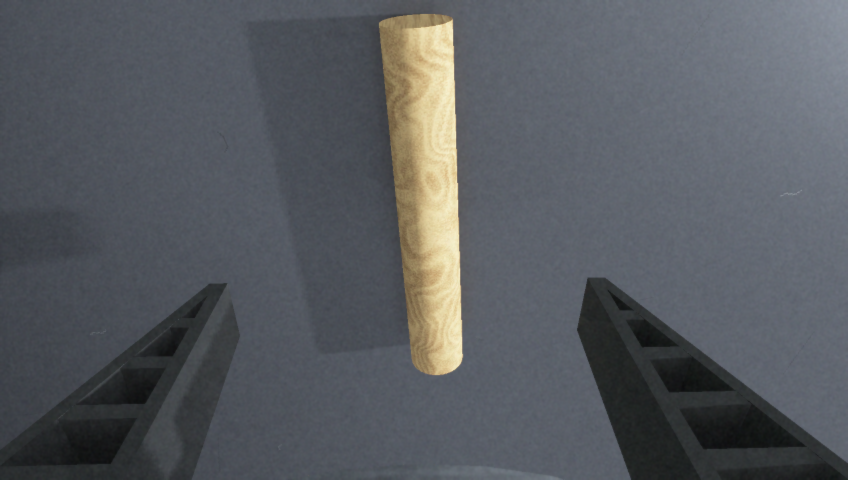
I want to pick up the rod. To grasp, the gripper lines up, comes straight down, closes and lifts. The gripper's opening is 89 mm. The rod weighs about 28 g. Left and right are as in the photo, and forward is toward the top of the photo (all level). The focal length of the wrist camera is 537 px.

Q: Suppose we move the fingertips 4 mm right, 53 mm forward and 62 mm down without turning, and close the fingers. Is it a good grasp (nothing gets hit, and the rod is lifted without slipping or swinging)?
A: Yes

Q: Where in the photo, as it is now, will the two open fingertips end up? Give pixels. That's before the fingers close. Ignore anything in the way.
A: (270, 37) and (565, 36)

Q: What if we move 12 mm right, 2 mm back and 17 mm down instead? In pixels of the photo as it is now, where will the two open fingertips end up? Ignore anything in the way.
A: (292, 278) and (604, 273)

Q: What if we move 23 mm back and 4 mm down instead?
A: (252, 365) and (565, 359)

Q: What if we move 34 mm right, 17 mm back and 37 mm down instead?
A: (377, 277) and (642, 273)

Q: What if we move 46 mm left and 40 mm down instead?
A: (120, 231) and (403, 227)

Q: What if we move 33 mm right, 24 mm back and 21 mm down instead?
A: (372, 324) and (654, 319)

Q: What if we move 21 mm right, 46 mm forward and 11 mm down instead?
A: (304, 120) and (690, 118)
